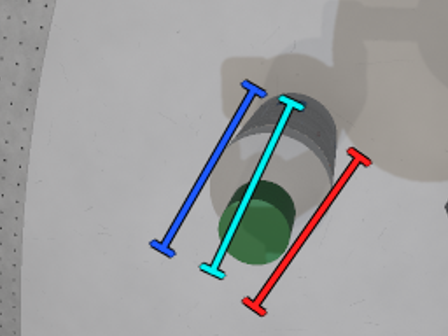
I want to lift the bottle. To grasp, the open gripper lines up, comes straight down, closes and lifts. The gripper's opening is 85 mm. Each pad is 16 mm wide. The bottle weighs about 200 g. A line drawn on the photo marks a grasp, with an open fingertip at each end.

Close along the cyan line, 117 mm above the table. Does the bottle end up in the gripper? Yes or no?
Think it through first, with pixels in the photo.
Open fingertips: (212, 271) and (291, 102)
Way in: clear.
The fingers overlap it by 22 mm from their tips.
Width at the pads: 28 mm
Once gripped, the pads press on it about 15° from head-on.
Weight: about 200 g
Center of mass: (280, 165), 8 mm horizontally from the middle of where it's gripped
The pads can hold that.
Answer: Yes
